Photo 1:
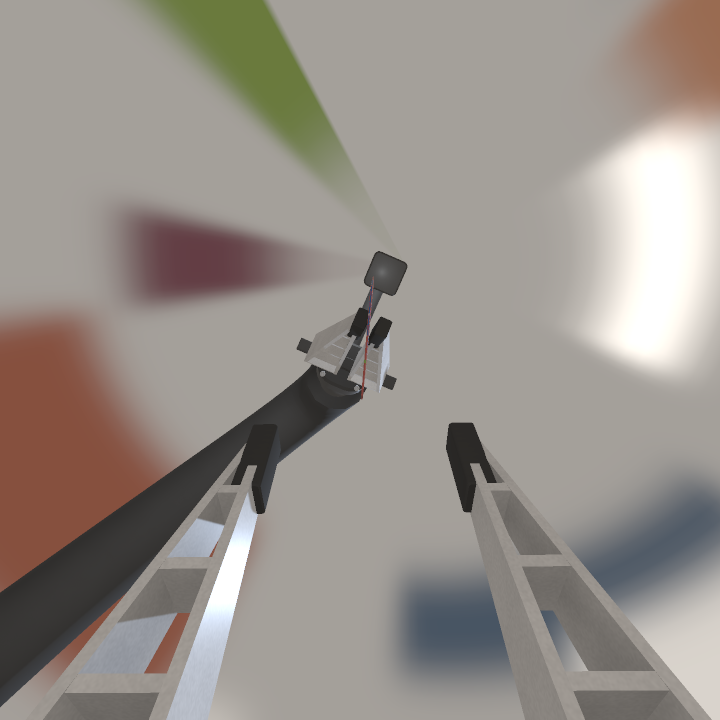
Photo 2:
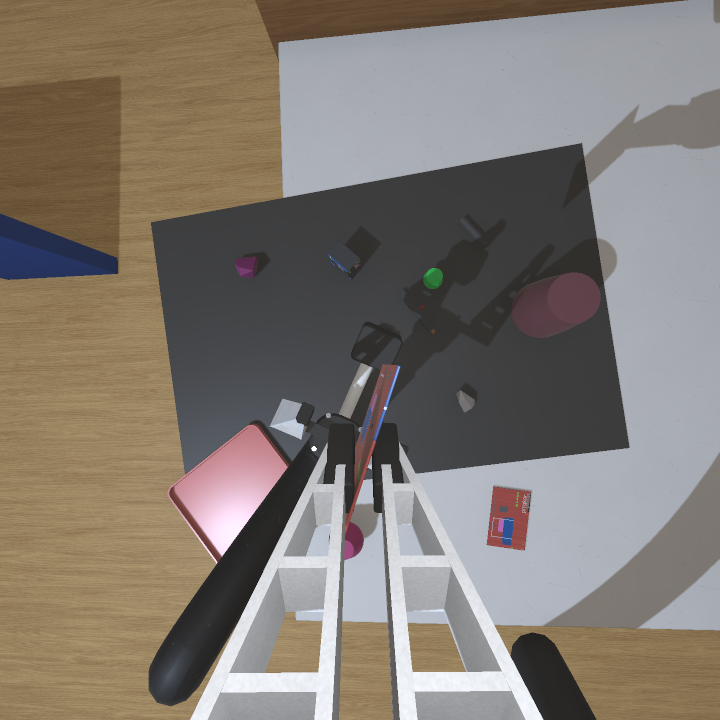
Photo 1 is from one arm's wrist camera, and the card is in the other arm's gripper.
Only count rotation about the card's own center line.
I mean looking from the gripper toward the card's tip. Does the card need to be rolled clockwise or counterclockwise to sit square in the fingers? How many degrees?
19° counterclockwise
